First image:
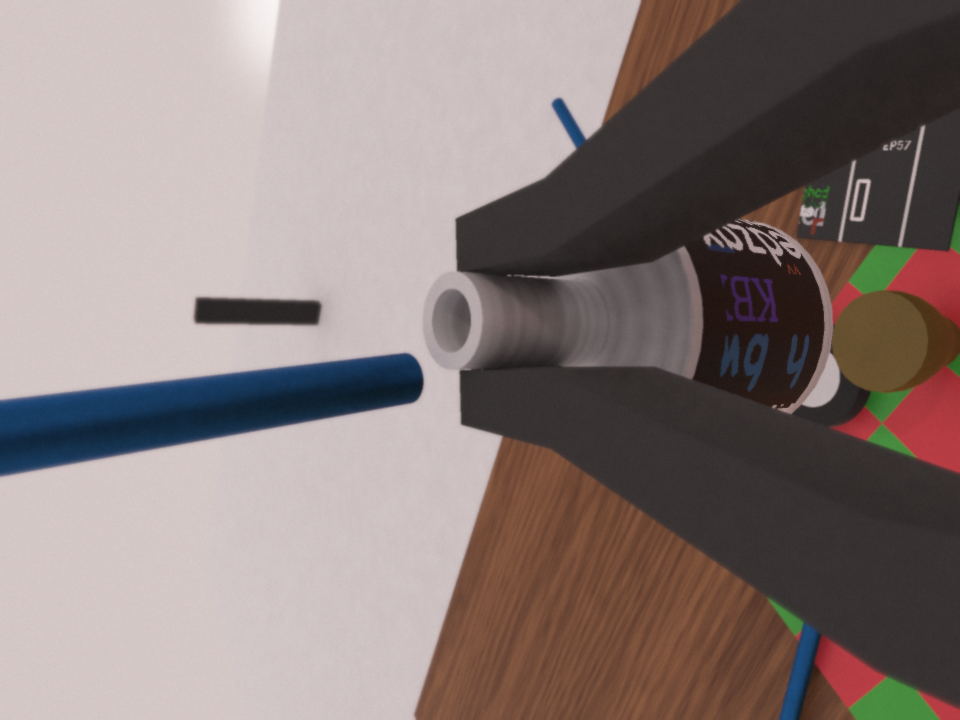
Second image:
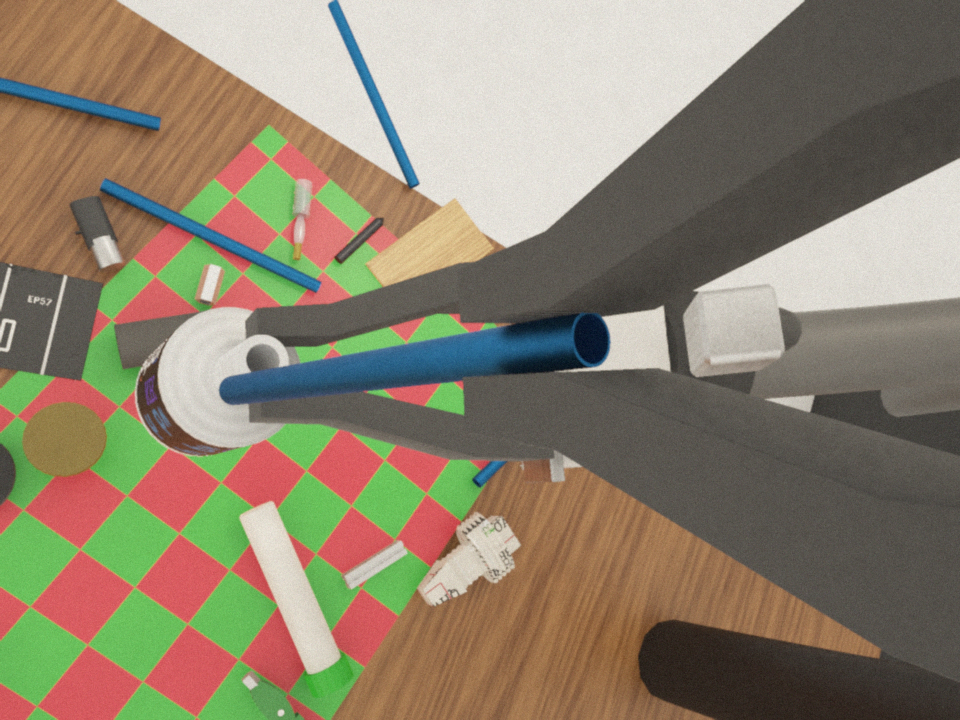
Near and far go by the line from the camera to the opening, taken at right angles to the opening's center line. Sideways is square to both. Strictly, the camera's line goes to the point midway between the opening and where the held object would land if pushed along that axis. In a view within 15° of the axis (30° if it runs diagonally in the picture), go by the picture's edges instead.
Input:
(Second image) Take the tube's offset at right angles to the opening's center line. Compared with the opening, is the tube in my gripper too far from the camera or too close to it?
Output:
It's too close to the camera.
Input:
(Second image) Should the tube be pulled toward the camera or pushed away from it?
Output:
pushed
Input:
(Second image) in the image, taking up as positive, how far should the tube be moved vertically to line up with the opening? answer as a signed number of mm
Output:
+4.0 mm
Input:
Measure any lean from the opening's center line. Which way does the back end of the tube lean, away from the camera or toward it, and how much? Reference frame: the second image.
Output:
Away from the camera, 3 degrees.
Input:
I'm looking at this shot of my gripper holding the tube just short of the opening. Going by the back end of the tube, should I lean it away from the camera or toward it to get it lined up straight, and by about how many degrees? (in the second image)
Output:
Toward the camera, 3°
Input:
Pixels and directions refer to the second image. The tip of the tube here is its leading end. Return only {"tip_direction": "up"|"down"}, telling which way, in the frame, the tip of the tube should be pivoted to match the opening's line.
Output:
{"tip_direction": "down"}
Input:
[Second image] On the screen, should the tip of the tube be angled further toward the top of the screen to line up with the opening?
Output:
No
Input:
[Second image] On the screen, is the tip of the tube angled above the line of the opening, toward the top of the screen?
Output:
Yes
